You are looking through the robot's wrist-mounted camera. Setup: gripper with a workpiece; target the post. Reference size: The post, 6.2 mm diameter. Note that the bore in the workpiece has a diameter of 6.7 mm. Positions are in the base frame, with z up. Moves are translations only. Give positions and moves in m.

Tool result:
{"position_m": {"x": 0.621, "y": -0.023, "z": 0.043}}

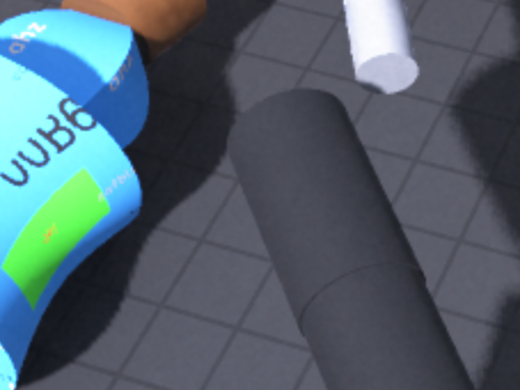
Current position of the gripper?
{"x": 0.621, "y": -0.023, "z": 0.043}
